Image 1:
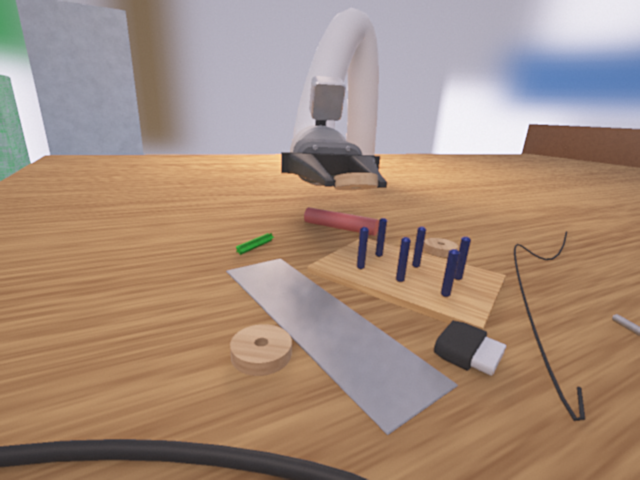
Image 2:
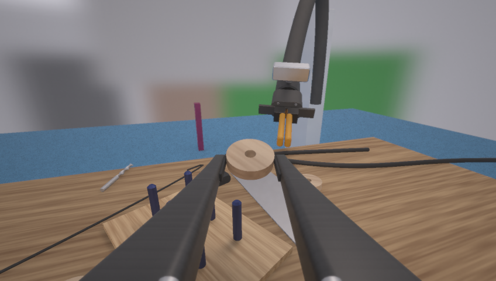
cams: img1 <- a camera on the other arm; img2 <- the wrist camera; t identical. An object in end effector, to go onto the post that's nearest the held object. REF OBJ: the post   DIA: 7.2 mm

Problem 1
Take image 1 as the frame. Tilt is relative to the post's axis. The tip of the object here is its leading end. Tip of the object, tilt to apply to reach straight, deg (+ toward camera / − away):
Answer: -18°
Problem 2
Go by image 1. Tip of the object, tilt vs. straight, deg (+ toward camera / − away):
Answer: 18°
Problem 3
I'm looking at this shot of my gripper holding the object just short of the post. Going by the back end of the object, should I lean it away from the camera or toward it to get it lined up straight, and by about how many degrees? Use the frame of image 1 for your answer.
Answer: Toward the camera, 18°
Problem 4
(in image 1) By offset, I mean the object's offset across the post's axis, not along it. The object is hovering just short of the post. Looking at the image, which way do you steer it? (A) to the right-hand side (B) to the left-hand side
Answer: A
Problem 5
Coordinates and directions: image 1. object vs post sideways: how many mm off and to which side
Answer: 9.6 mm, left
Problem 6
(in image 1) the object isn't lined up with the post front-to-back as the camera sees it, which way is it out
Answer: forward, toward the camera
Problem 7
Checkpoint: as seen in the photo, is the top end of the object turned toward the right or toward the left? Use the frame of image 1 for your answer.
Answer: left
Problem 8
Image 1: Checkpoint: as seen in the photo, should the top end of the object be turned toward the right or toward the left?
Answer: right
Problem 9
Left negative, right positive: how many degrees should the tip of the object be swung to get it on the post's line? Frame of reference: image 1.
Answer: -7°
